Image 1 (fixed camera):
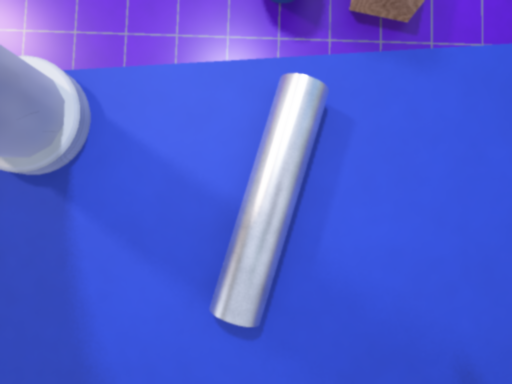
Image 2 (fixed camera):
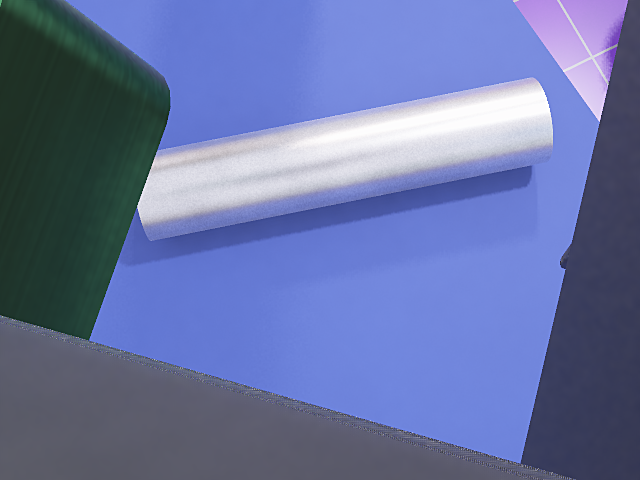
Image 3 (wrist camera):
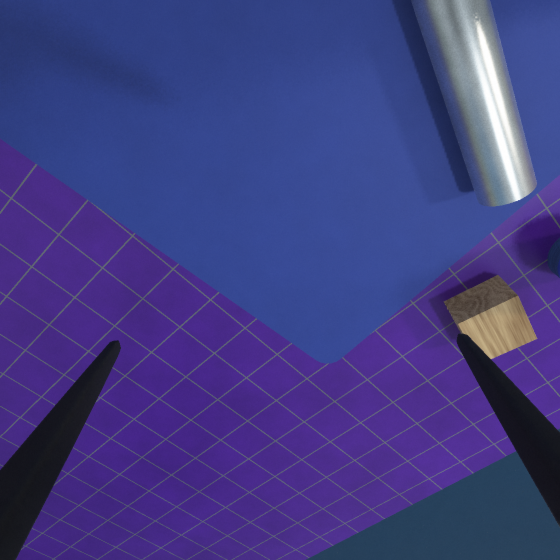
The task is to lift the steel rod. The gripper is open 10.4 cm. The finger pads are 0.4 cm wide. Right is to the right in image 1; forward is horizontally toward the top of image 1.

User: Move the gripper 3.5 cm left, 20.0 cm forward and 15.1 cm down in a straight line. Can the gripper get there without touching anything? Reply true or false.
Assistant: true
